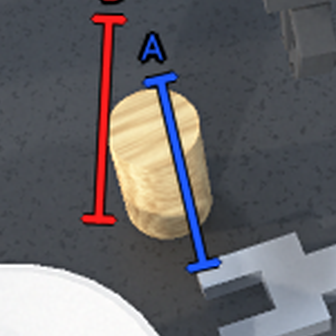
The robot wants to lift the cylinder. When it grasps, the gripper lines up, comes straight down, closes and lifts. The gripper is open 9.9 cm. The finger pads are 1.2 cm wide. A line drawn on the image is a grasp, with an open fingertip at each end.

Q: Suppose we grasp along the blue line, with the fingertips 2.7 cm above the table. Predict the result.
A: It's held firmly, and lifts cleanly.
